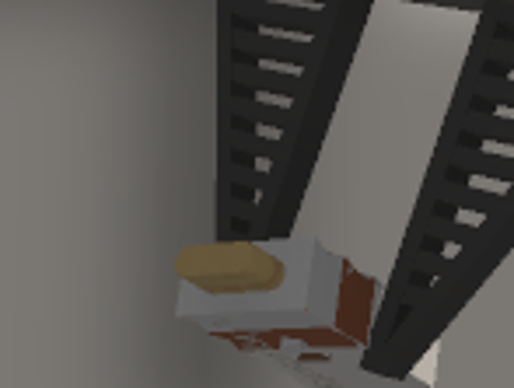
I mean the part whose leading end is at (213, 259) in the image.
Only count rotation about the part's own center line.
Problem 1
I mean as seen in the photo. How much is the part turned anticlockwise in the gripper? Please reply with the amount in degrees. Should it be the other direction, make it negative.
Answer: 18.7
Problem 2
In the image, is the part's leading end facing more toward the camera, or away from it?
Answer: Toward
